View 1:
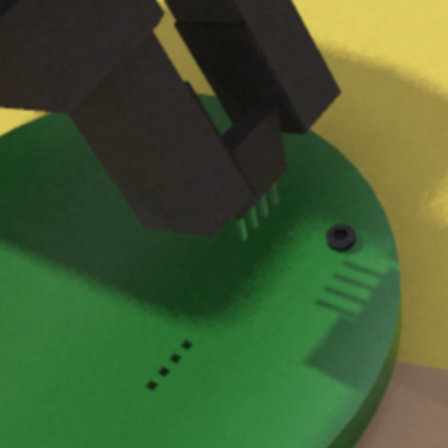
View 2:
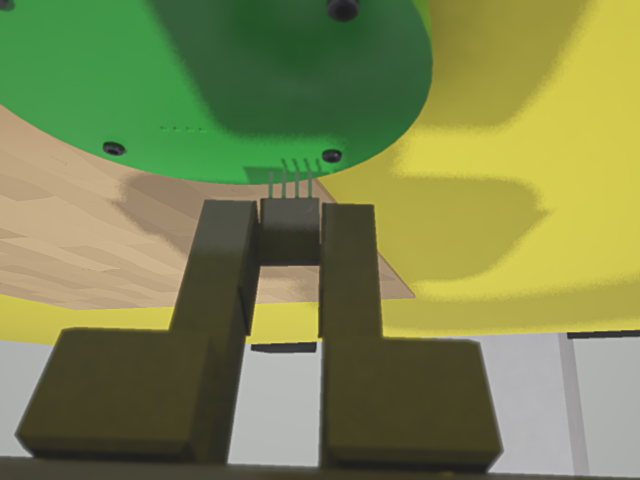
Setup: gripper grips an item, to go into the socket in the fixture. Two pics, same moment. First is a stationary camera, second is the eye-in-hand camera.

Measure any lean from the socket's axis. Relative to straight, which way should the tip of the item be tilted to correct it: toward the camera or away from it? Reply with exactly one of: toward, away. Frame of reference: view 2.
toward
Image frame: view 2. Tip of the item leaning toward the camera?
No
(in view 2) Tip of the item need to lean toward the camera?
Yes
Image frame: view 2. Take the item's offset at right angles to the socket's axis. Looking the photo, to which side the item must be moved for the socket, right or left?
Left
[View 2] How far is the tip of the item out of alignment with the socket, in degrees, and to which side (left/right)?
2.0 degrees, left
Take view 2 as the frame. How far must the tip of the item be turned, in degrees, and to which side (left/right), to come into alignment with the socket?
2.0 degrees, right
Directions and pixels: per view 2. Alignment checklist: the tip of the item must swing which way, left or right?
right
